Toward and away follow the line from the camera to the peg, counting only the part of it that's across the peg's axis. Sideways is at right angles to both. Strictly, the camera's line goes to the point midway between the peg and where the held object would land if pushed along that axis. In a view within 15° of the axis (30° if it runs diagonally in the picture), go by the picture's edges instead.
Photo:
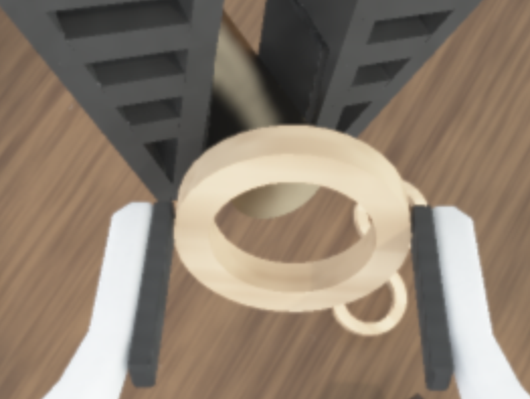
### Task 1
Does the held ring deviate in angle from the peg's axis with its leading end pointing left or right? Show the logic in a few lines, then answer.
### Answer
Leading end at [293, 211]
10 mm back along its center line: [292, 275]
If it were straight, that would be at [328, 266]
The difference has a component of 35.2 px left
At about 8.75 px/mm, that's 35.2 / 8.75 = 4.0 mm
Its back end leans asin(4.0 / 10) = 24° that way, so its leading end points right
So: Right
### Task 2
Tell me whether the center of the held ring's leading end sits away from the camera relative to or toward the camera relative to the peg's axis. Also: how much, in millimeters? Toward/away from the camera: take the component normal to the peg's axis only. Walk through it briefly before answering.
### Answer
Leading end at [293, 211], peg at [279, 176]
Gap along the axis ≈ 7.6 mm
Pushed straight on, it lands at [268, 174]
Its miss has a component of 7.8 px toward the camera
Scale that way ≈ 5.48 px/mm
Offset = 7.8 / 5.48 = 1.4 mm
So: 1.4 mm toward
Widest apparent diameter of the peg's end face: 109 px
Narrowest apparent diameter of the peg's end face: 76 px
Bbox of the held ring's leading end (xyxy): [179, 123, 407, 282]
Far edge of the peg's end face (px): [299, 206]
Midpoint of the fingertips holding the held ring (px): [293, 212]
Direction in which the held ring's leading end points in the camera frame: [0.00, -0.77, 0.63]
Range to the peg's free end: 10.5 cm
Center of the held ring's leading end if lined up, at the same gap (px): [304, 213]
